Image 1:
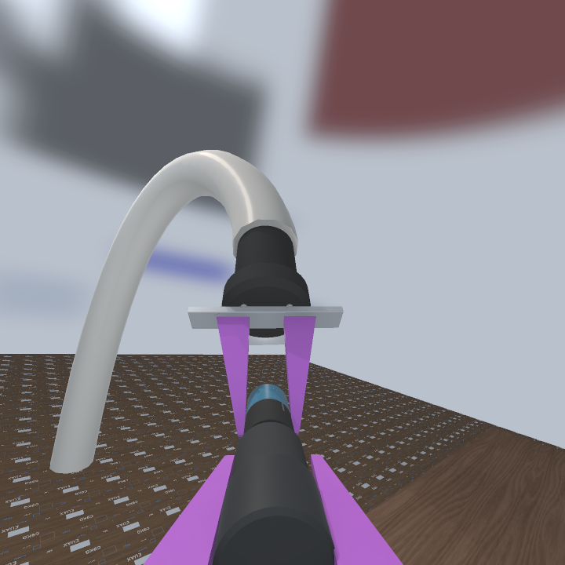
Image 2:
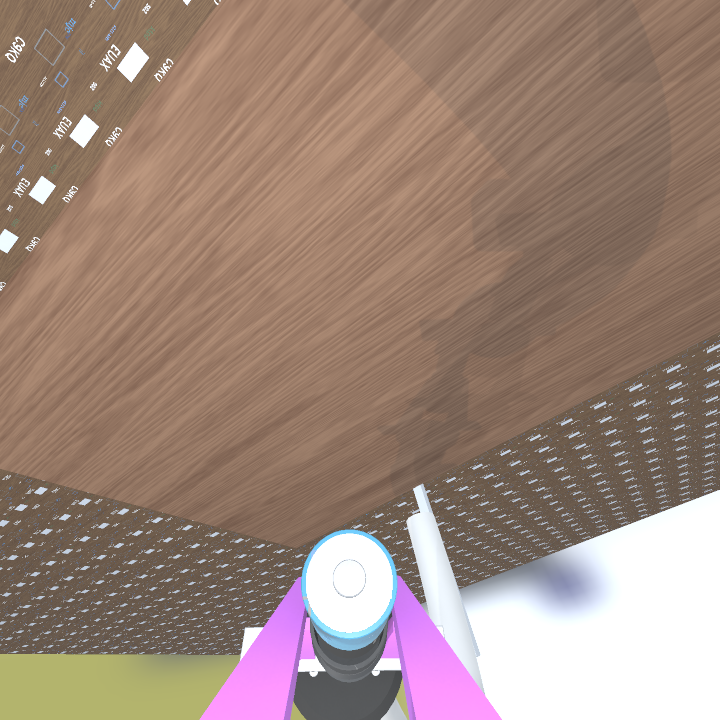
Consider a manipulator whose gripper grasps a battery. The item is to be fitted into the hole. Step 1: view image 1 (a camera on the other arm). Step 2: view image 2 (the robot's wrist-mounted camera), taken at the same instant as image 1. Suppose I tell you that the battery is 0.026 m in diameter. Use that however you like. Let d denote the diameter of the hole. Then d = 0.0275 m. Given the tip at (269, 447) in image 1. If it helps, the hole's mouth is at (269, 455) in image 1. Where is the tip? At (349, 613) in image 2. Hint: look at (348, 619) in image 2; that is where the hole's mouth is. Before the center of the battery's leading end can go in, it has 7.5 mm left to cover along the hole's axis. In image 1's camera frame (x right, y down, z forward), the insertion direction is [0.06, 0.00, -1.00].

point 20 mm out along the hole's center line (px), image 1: (268, 432)
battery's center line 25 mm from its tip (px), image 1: (268, 422)
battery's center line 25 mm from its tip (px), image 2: (349, 599)
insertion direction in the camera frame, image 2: [-0.01, 0.69, 0.73]
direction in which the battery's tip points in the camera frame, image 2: [-0.01, 0.69, 0.73]
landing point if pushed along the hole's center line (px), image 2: (349, 617)
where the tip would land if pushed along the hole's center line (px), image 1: (270, 456)
